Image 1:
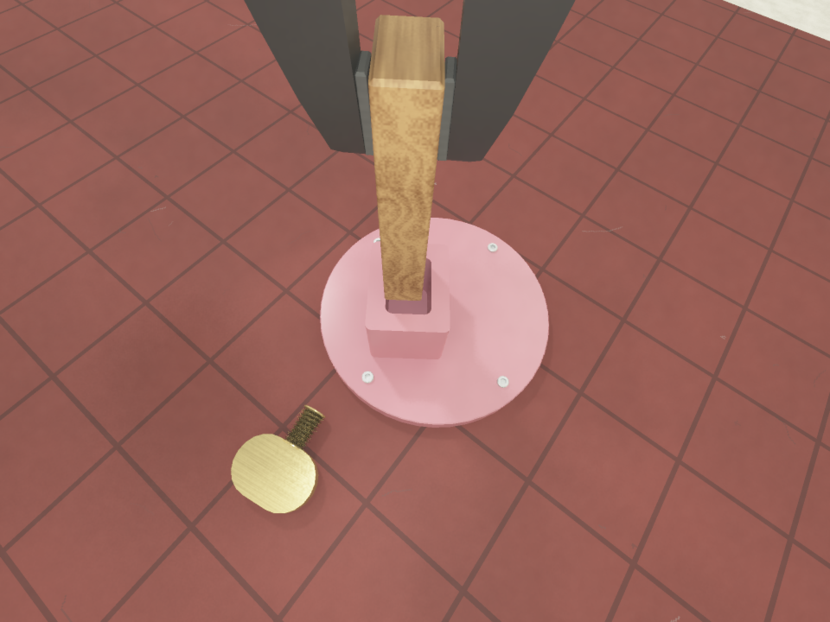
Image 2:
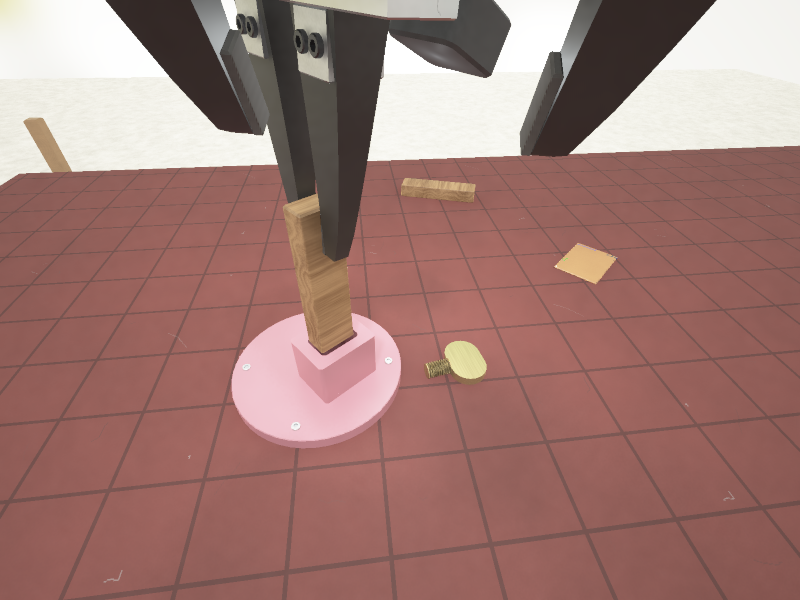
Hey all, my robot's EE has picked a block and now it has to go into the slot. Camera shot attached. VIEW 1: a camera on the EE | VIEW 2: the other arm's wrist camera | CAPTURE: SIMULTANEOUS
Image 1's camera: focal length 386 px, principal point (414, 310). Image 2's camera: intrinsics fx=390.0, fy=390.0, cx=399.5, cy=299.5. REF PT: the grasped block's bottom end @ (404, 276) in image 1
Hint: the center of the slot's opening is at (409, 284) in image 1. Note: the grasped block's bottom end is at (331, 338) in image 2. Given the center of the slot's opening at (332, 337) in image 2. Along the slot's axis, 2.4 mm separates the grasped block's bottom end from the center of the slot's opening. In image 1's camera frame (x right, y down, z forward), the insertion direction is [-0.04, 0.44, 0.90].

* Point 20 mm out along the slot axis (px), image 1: (410, 253)
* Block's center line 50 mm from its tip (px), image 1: (406, 172)
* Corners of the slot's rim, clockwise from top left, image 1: (388, 256), (431, 258), (431, 314), (384, 313)
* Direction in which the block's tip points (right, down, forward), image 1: [-0.04, 0.44, 0.90]
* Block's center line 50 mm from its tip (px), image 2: (320, 262)
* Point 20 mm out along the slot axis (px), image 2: (329, 310)
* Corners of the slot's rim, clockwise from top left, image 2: (306, 340), (341, 319), (359, 334), (323, 357)
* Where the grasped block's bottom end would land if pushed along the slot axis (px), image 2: (332, 341)
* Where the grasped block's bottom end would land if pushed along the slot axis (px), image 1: (403, 279)

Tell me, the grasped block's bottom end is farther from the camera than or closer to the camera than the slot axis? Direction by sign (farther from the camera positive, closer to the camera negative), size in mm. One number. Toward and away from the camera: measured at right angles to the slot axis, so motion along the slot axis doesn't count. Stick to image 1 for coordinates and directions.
2.1

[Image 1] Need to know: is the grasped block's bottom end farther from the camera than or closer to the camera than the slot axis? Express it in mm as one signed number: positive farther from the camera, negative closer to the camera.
2.1

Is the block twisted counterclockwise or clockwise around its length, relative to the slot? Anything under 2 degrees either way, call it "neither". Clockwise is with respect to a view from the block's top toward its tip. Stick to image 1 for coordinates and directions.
neither

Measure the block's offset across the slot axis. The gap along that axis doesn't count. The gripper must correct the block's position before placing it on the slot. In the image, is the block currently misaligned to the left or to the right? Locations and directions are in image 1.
To the left

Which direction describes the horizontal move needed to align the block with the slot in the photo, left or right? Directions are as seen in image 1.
Right

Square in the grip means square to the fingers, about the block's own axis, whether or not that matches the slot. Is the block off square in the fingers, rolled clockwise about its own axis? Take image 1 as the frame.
No
